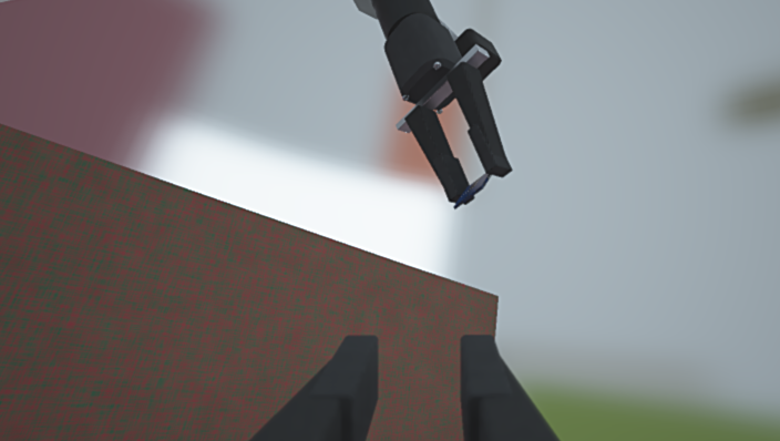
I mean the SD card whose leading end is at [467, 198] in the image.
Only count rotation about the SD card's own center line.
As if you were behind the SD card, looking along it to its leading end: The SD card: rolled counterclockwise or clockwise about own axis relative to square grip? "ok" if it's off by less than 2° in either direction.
ok
